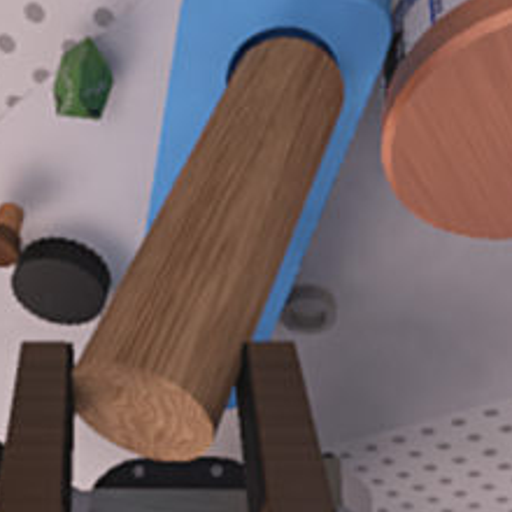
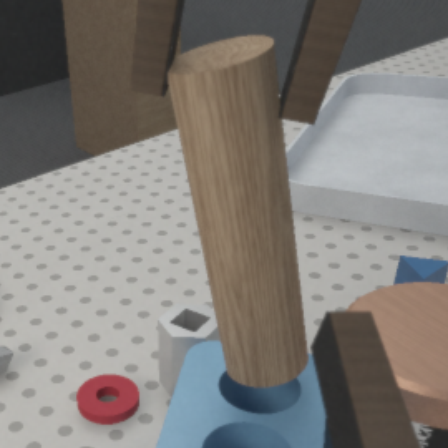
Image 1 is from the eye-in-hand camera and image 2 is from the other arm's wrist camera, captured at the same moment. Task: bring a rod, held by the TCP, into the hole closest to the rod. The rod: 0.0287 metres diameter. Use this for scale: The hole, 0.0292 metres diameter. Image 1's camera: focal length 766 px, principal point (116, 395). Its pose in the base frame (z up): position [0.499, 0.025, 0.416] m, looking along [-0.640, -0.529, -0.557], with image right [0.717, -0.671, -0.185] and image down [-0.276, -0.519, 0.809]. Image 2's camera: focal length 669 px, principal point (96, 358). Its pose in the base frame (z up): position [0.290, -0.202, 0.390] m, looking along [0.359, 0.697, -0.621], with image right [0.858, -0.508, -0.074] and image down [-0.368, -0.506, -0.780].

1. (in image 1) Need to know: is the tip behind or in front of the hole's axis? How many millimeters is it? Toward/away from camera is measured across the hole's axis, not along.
2.7 mm in front
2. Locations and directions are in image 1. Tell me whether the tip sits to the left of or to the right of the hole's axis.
Right
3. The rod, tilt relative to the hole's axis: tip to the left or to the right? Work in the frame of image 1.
Right
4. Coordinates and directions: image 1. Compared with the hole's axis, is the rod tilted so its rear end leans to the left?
Yes
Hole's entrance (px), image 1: (281, 79)
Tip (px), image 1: (287, 92)
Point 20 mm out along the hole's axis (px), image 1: (276, 126)
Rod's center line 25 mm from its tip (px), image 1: (260, 151)
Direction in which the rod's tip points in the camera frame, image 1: [0.38, -0.76, 0.52]
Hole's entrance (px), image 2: (259, 386)
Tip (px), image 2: (266, 360)
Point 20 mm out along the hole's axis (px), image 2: (263, 342)
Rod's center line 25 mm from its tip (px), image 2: (257, 302)
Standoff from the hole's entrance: 9.7 mm
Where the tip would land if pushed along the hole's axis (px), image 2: (264, 381)
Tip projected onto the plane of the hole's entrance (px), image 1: (289, 70)
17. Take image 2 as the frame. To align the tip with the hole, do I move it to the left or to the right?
Left
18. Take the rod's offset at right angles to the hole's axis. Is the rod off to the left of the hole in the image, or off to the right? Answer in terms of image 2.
It's off to the right.
